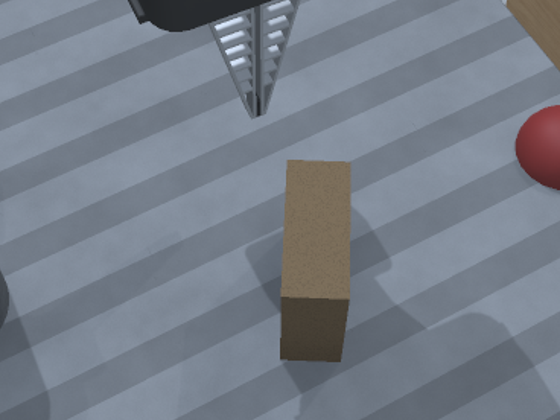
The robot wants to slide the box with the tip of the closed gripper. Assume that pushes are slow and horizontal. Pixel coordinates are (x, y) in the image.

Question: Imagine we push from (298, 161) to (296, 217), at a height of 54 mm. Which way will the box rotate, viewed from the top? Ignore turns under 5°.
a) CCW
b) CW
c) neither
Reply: a
